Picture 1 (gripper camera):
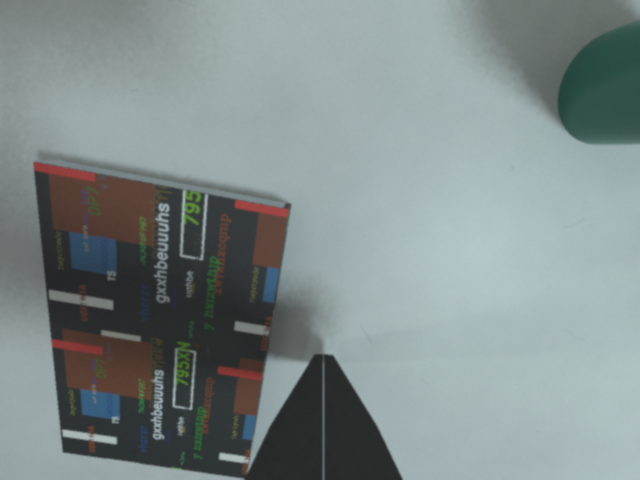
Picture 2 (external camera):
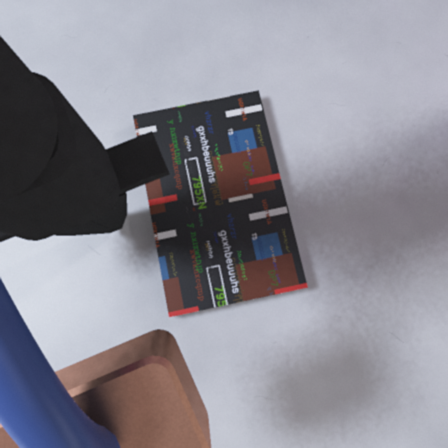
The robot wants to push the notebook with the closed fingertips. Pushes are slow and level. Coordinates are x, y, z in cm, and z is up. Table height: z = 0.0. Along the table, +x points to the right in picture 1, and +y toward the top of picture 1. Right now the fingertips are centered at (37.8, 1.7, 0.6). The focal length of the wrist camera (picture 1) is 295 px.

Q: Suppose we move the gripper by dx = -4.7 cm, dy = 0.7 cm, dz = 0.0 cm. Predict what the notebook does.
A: It slides along with almost no turn.
